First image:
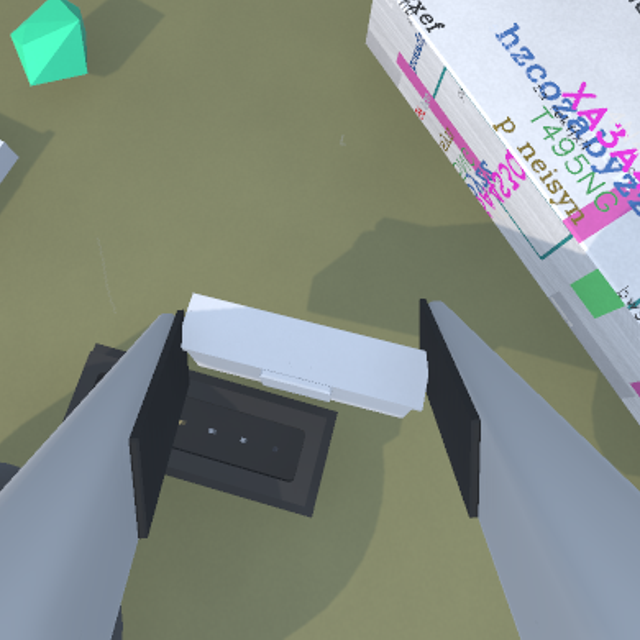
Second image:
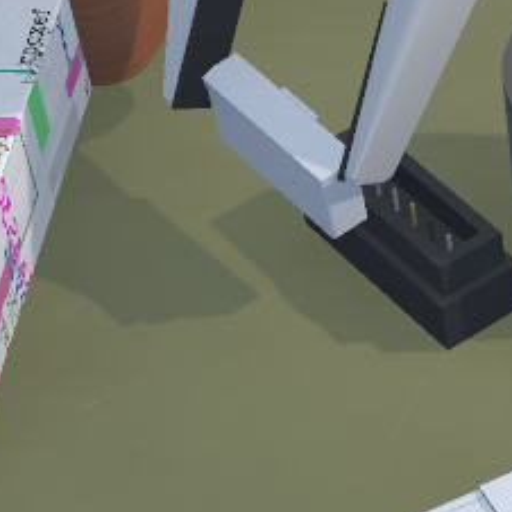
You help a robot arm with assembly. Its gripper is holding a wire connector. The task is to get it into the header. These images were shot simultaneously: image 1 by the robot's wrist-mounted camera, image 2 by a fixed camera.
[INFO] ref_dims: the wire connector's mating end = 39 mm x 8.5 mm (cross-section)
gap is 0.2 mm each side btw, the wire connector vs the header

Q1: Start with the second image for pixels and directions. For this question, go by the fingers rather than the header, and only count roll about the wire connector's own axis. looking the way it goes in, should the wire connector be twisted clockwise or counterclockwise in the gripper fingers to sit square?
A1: counterclockwise
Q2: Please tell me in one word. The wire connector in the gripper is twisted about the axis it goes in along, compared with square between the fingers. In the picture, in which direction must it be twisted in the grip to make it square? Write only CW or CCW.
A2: CCW
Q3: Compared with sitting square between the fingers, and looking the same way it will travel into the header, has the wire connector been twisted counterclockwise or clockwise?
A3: clockwise
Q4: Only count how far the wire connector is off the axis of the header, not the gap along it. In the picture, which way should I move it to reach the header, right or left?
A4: right
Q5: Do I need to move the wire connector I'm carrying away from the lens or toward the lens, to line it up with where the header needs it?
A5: I need to move it toward the lens.
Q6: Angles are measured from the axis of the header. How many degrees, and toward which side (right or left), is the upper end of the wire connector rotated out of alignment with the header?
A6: 2° to the left
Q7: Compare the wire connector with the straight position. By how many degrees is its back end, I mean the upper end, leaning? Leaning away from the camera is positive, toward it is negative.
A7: -4°
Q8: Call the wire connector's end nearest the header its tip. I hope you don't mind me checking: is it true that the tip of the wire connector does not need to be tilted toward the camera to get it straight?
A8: No
